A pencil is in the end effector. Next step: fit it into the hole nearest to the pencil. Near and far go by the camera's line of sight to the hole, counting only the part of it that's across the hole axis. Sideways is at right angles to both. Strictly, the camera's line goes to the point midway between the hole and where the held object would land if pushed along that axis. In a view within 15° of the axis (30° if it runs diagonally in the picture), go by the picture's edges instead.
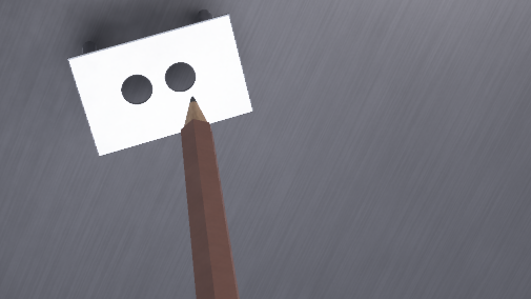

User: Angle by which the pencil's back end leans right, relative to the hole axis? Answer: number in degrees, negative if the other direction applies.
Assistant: -7
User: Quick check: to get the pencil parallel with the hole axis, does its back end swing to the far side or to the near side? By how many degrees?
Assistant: Near side, 9°
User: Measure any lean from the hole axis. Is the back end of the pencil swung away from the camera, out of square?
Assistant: Yes
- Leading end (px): [192, 97]
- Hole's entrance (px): [180, 77]
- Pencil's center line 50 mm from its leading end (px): [205, 196]
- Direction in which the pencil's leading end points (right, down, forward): [-0.11, -0.46, 0.88]
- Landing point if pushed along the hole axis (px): [183, 76]
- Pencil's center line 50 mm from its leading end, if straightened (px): [218, 159]
